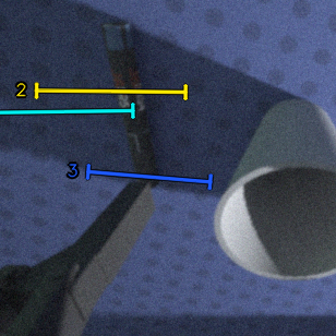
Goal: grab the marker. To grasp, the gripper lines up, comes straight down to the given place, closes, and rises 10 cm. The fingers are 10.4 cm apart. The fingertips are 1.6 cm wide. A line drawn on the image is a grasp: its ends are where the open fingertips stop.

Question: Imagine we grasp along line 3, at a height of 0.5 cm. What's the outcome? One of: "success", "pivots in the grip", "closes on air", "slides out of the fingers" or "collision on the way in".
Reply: success
